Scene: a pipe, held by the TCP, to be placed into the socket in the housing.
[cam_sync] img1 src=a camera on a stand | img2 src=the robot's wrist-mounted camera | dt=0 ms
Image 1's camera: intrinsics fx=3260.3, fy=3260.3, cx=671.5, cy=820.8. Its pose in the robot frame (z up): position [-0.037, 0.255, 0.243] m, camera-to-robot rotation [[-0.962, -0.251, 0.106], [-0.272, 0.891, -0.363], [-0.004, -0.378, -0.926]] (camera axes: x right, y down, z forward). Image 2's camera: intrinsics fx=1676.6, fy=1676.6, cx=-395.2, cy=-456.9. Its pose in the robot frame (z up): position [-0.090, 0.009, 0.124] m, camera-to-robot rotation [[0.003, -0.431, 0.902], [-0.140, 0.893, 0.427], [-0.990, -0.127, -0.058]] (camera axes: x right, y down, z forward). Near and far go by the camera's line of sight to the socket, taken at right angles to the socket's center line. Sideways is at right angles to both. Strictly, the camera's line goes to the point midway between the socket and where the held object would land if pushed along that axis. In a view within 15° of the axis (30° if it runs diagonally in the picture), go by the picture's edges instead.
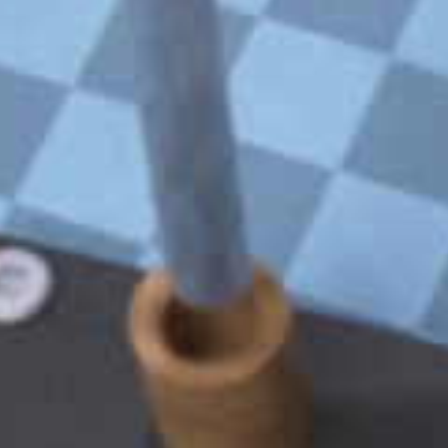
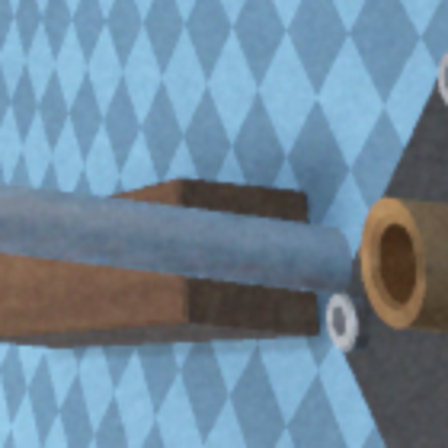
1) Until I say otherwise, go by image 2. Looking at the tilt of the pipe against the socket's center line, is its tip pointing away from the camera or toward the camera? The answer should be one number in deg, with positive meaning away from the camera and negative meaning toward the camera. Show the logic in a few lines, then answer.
Tip at (334, 260)
30 mm back along its center line: (56, 224)
If it were straight, that would be at (48, 230)
The difference has a component of 7.1 px toward the camera
At about 3.47 px/mm, that's 7.1 / 3.47 = 2.0 mm
Its rear end leans asin(2.0 / 30) = 4° that way, so its tip points away from the camera
Final answer: 4

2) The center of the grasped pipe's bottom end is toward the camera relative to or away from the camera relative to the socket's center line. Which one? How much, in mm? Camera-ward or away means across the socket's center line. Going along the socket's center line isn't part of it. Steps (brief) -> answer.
Image 2: tip at (334, 260), socket at (392, 261)
Image 1: tip at (207, 271), socket at (209, 316)
Let g be the gap along the axis, d the offset away from image 2's camera, and s the offset downward in image 2
s ≈ 0.5 mm
In image 2 it looks 5.4 mm out along the axis: 0.87 g + 0.49 d = 5.4
In image 1 it looks 0.7 mm across the axis (right is positive): -0.97 d + 0.25 s = 0.7
Solving: g = 6.5 mm, d = -0.6 mm
Final answer: 0.6 mm toward

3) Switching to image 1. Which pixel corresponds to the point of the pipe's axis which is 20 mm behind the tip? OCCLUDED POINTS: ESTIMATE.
(184, 106)

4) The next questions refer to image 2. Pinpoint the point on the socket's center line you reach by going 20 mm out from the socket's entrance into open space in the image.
(203, 241)

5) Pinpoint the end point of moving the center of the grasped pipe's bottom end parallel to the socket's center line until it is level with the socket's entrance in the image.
(395, 267)

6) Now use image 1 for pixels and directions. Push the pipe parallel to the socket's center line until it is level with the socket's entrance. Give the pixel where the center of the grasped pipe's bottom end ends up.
(219, 316)

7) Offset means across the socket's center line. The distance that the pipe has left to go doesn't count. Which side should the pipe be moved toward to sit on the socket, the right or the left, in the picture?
left

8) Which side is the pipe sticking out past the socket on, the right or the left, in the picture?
right

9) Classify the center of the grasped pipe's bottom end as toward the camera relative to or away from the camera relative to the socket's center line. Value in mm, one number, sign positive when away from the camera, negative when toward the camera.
-0.3
